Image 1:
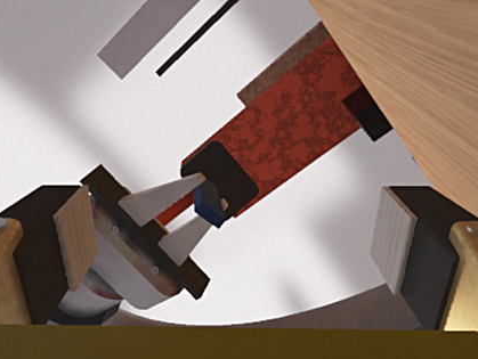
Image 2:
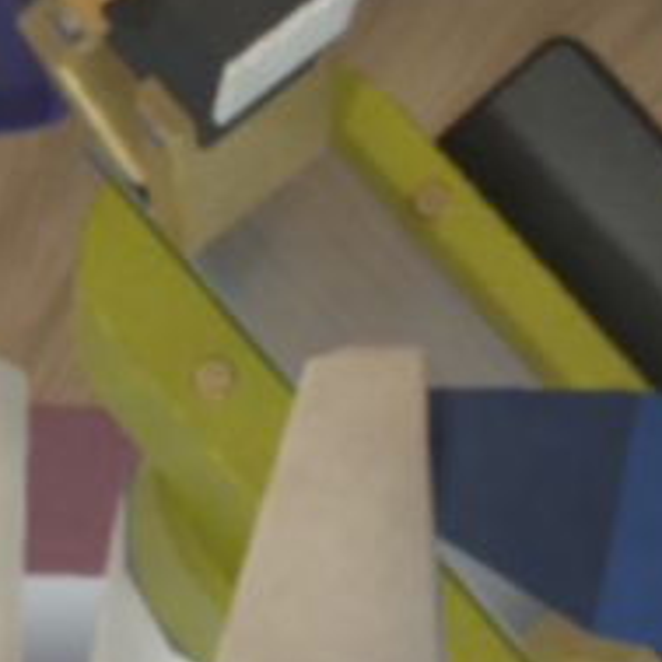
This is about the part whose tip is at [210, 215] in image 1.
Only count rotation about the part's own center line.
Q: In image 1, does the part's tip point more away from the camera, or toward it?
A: Toward
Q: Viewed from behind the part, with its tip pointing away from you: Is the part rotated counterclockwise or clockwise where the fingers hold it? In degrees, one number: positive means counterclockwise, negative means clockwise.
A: -11.9
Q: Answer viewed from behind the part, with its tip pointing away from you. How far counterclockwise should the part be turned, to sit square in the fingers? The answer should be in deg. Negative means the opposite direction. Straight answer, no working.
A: +11.9
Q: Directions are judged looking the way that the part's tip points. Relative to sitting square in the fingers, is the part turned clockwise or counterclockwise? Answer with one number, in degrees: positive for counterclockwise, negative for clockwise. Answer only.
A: -11.9
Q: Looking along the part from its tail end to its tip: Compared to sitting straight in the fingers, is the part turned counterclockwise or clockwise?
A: Clockwise
